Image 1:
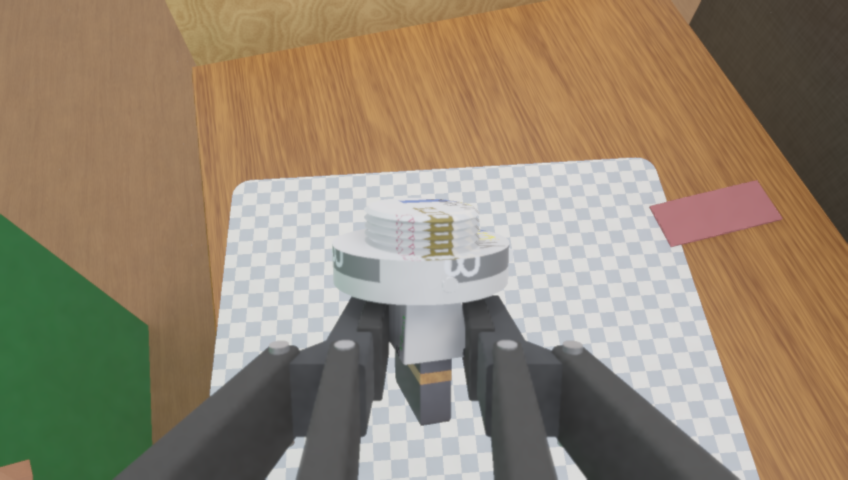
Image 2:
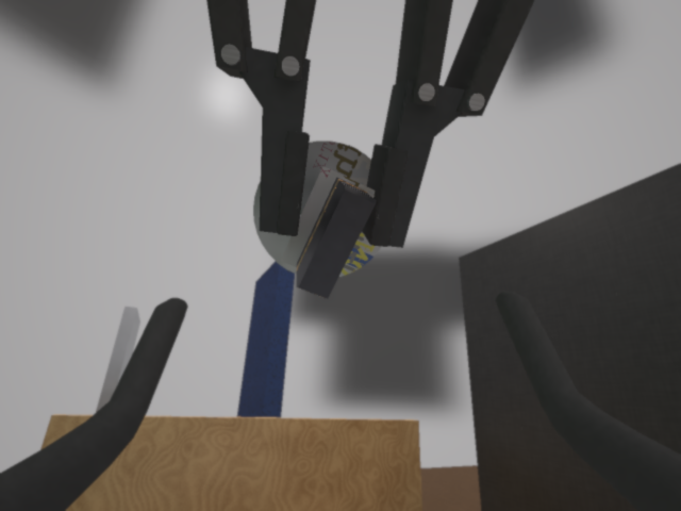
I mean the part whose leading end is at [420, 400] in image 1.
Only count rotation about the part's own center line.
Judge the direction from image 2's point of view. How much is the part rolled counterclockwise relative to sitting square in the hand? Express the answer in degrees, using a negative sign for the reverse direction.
-17

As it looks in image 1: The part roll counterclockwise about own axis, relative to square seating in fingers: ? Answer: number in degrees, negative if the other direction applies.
17
